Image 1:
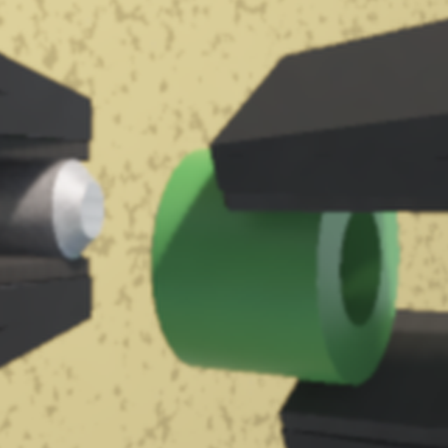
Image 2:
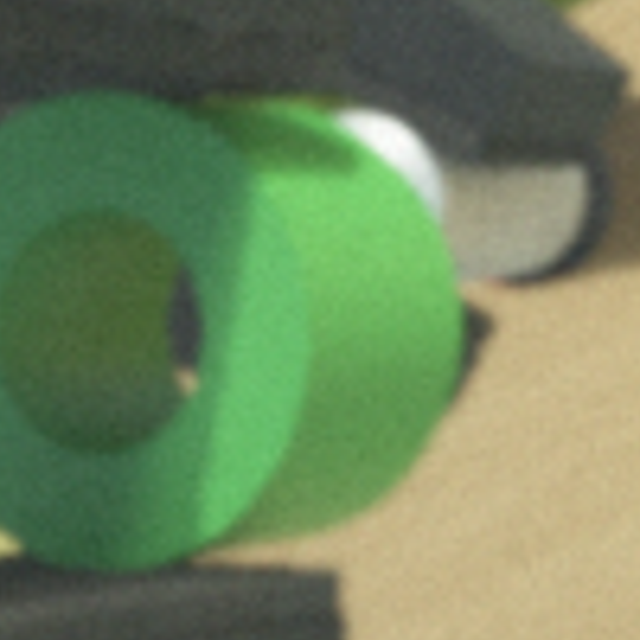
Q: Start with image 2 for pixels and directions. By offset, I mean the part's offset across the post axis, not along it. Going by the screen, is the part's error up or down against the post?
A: The error is down on the screen.
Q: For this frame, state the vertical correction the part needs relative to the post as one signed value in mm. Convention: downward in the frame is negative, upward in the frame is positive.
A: +5 mm
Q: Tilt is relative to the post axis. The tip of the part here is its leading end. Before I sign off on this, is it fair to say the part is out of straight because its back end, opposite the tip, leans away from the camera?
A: Yes
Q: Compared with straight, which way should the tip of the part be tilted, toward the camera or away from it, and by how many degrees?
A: Away from the camera, 6°
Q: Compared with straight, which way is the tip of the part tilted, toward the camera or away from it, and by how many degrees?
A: Toward the camera, 6°
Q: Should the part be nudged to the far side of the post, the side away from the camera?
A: No
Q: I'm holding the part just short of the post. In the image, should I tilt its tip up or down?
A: Up
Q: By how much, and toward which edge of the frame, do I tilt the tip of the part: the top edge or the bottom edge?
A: 4° toward the top edge
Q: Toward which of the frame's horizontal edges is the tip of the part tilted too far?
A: Toward the bottom edge
